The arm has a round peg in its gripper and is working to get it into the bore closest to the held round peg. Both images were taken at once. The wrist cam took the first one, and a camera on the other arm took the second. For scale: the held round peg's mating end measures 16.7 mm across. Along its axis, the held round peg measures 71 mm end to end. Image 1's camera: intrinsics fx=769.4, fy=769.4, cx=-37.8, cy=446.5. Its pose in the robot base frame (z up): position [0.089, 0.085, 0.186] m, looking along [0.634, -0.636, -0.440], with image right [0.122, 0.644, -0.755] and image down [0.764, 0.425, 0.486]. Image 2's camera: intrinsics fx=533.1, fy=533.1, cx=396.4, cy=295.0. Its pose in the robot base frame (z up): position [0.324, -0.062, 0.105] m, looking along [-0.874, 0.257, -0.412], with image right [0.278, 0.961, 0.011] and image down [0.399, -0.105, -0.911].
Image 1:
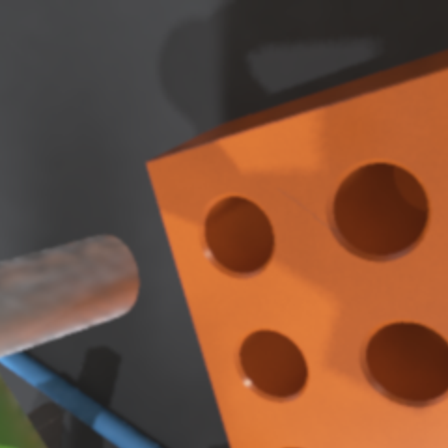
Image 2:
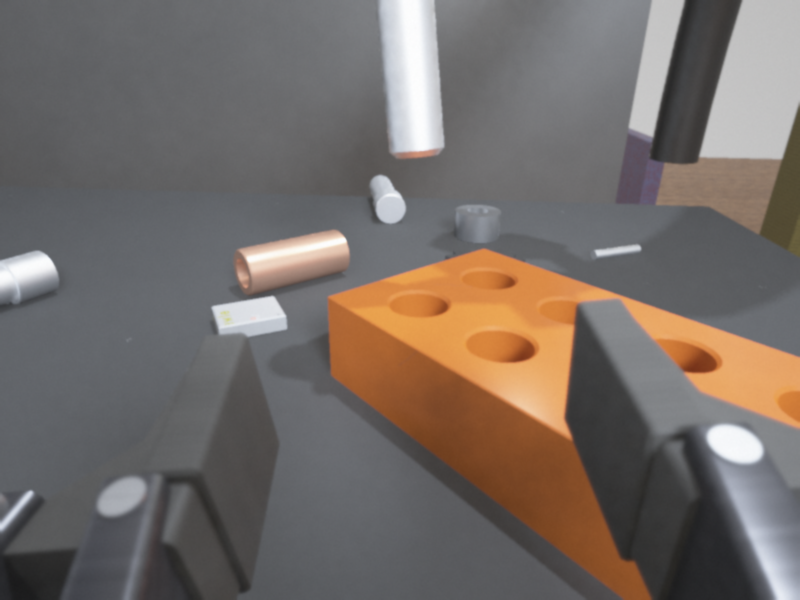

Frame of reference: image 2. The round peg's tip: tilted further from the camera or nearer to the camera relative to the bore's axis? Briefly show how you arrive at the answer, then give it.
If it were straight, the round peg would be seen about 80° from end-on
It's seen about 88° from end-on
Its back end leans 88 - 80 = 8° further from the camera, so its tip points nearer to the camera
So: nearer

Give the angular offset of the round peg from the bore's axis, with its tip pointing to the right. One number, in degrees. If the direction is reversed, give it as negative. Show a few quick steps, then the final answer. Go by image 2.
Tip at (417, 156)
30 mm back along its center line: (408, 50)
If it were straight, that would be at (420, 48)
The difference has a component of 11.8 px to the left
At about 3.48 px/mm, that's 11.8 / 3.48 = 3.4 mm
Its back end leans asin(3.4 / 30) = 7° that way, so its tip points to the right
So: 7

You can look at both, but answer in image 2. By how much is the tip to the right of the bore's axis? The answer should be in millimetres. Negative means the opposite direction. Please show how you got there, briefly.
Tip at (417, 156), bore at (419, 302)
Gap along the axis ≈ 45.0 mm
Pushed straight in, it lands at (413, 290)
Its miss has a component of 5.5 px to the left
Scale that way ≈ 3.01 px/mm
Offset = 5.5 / 3.01 = 1.8 mm
So: -1.8

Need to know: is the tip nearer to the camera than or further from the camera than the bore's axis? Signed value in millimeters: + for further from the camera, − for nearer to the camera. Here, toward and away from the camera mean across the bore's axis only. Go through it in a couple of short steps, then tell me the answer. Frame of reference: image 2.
Image 2: tip at (417, 156), bore at (419, 302)
Image 1: tip at (114, 274), bore at (235, 237)
Let g be the gap along the axis, d the offset away from image 2's camera, and s the offset to the right in image 2
s ≈ -1.8 mm
In image 2 it looks 44.9 mm out along the axis: 0.91 g + 0.42 d = 44.9
In image 1 it looks 23.0 mm out along the axis: 0.64 g - 0.67 d - 0.38 s = 23.0
Solving: g = 44.9 mm, d = 9.6 mm
So: 9.6
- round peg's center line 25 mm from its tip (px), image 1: (20, 303)
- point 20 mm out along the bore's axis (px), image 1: (182, 269)
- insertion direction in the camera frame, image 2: [-0.01, 0.91, 0.41]
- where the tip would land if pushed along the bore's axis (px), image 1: (245, 198)
